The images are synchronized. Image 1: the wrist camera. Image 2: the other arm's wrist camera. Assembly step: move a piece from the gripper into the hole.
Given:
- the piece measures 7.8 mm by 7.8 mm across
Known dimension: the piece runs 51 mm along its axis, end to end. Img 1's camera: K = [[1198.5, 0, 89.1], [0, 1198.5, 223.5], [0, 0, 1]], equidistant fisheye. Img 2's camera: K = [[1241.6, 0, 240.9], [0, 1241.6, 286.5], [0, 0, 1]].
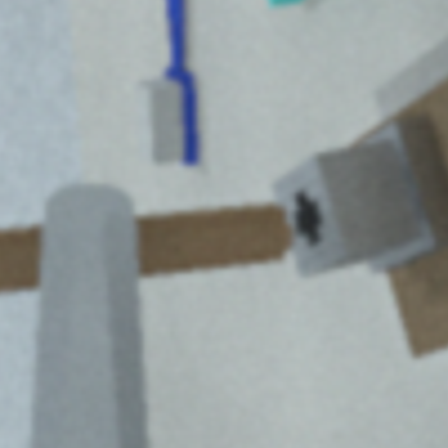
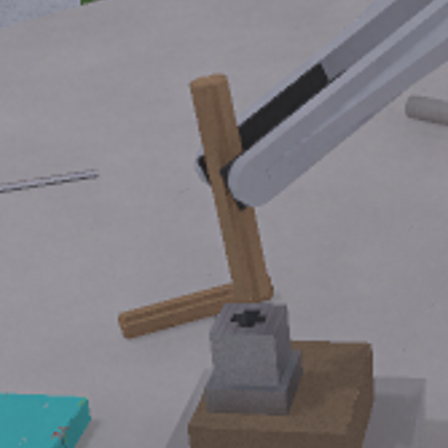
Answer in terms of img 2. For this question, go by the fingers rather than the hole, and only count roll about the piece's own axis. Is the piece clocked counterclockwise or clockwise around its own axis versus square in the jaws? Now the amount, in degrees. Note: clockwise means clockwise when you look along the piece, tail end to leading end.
Can't tell exactly from this view: probably between 2° clockwise and 30° counterclockwise. A closer look or another angle would help.

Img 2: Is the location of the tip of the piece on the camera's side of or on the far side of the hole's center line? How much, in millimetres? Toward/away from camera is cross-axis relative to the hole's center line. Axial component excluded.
Far side, 1.0 mm

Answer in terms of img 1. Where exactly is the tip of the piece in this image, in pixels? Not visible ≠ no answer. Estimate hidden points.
[281, 231]

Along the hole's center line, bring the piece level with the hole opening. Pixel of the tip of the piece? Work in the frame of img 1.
[313, 223]

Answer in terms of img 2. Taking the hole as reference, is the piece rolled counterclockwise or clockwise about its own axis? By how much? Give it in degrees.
Unclear from this view: probably between 44° clockwise and 12° clockwise. A closer look or another angle would help.

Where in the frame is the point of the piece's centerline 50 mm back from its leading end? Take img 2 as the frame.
[208, 83]

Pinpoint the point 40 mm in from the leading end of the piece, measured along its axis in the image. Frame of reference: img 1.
[6, 260]

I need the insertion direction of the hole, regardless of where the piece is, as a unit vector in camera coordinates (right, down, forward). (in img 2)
[0.09, 0.89, 0.44]

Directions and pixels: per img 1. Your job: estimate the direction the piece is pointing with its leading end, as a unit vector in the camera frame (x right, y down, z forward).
[0.95, -0.09, 0.31]

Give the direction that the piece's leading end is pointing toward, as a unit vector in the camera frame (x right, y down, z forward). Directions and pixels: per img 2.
[0.19, 0.89, 0.41]

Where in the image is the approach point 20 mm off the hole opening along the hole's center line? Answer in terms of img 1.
[183, 246]

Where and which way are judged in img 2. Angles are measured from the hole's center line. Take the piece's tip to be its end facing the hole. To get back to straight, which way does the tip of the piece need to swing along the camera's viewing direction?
Away from the camera

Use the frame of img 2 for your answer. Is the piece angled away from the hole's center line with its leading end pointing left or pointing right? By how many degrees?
Right, 6°

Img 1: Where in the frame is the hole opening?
[307, 218]

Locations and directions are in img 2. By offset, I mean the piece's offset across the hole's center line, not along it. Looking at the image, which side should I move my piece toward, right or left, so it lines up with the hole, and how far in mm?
Left, 1.5 mm

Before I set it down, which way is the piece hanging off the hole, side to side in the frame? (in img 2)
Right

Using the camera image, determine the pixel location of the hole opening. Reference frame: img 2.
[248, 318]

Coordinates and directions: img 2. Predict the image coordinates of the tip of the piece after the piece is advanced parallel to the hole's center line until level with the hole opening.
[255, 315]

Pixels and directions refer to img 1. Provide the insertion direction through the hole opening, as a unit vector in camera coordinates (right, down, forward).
[0.92, -0.20, 0.33]

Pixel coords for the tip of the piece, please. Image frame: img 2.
[253, 294]
